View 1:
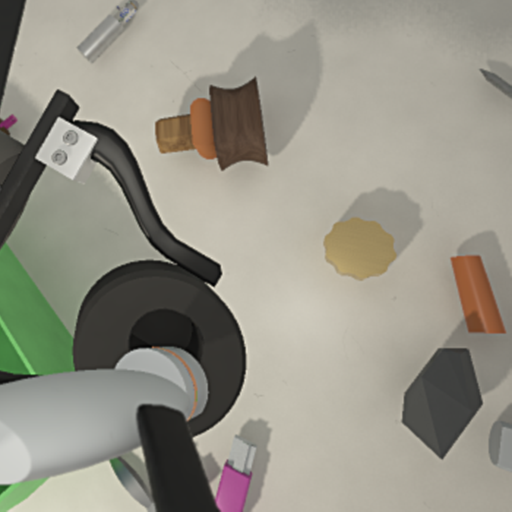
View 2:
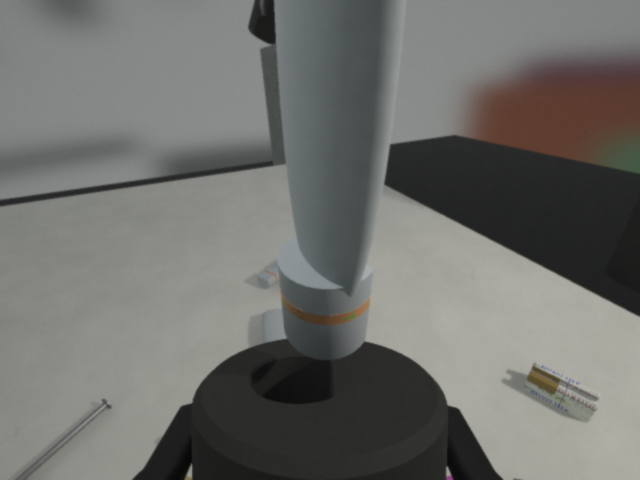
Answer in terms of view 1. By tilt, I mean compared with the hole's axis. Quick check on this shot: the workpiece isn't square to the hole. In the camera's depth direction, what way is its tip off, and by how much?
Away from the camera, 24°

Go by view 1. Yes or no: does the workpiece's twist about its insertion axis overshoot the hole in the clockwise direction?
No

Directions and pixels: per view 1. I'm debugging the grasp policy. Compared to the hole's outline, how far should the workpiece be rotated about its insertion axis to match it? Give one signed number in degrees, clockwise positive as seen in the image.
27°

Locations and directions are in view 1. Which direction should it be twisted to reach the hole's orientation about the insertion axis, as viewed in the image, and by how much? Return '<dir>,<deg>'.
clockwise,27

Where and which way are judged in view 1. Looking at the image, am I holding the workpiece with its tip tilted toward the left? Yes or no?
No

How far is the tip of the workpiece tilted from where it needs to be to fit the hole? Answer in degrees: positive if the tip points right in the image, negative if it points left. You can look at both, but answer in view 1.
+19°

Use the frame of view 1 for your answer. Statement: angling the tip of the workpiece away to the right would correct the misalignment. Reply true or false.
false

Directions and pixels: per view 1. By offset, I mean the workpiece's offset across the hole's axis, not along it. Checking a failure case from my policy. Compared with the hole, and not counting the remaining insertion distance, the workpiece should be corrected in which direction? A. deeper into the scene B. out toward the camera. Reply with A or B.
B

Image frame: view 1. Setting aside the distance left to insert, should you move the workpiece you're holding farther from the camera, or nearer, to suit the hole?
Nearer
